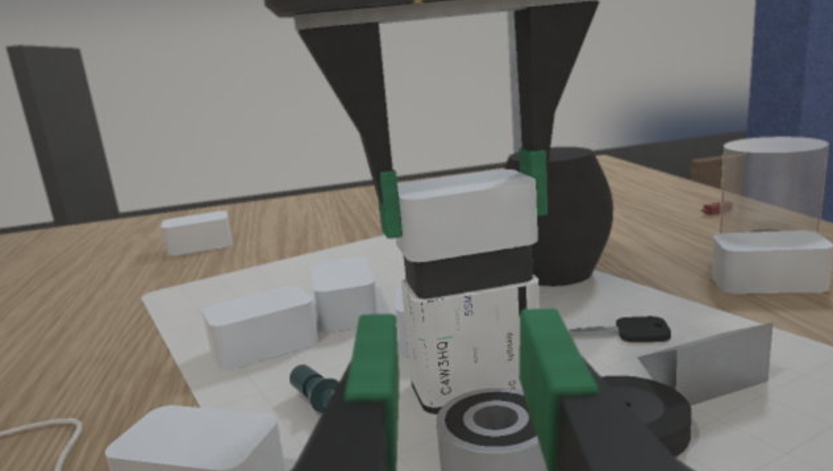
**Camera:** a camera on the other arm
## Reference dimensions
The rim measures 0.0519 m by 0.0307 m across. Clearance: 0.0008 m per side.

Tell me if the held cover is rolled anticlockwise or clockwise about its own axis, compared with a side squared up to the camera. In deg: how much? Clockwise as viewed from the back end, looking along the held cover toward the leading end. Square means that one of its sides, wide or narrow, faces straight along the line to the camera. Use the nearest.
anticlockwise, 16°

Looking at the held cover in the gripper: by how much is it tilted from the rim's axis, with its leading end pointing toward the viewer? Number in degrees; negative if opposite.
0

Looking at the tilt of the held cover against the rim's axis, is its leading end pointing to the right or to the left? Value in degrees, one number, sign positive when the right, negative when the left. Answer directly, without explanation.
0

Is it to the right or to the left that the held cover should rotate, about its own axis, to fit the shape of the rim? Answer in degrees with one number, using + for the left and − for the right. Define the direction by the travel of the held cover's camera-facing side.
0

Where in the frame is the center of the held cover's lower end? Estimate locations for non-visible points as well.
[465, 242]

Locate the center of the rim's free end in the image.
[465, 244]

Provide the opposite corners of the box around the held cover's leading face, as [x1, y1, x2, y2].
[393, 223, 543, 264]

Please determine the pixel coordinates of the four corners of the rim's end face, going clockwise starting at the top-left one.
[400, 244], [508, 227], [534, 244], [415, 263]

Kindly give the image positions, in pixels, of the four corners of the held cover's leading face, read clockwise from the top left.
[393, 241], [512, 223], [543, 243], [410, 264]

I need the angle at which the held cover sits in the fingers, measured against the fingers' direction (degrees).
0°

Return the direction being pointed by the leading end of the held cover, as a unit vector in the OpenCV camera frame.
[0.10, 0.94, 0.31]

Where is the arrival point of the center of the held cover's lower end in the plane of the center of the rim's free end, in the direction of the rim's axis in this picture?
[465, 244]
